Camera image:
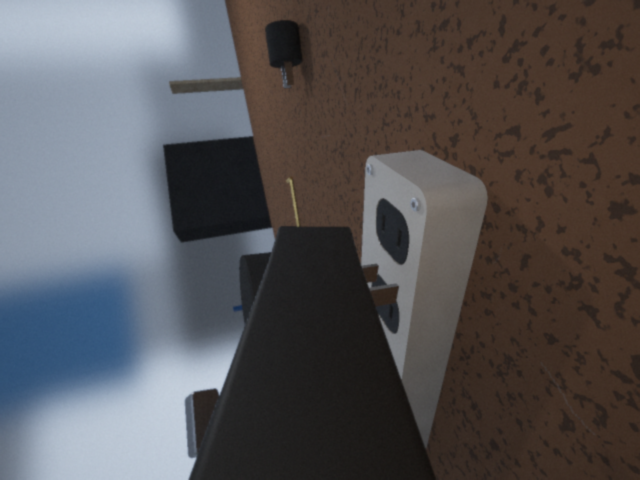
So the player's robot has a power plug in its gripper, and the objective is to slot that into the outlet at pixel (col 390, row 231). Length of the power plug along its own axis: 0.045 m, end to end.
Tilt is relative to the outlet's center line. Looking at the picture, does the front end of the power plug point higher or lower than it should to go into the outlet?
lower
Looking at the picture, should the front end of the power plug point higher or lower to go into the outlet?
higher
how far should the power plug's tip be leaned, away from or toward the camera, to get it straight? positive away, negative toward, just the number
-6°
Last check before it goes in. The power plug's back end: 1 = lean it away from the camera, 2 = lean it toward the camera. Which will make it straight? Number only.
1
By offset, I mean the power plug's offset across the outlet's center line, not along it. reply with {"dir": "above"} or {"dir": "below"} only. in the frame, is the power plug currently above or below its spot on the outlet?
{"dir": "below"}
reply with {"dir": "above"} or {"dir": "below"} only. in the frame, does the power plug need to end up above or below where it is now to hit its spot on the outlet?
{"dir": "above"}
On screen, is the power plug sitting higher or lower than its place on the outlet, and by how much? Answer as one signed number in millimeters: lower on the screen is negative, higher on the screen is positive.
-17.2 mm
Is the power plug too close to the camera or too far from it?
Too close
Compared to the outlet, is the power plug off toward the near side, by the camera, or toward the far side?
Toward the near side, 12.6 mm.
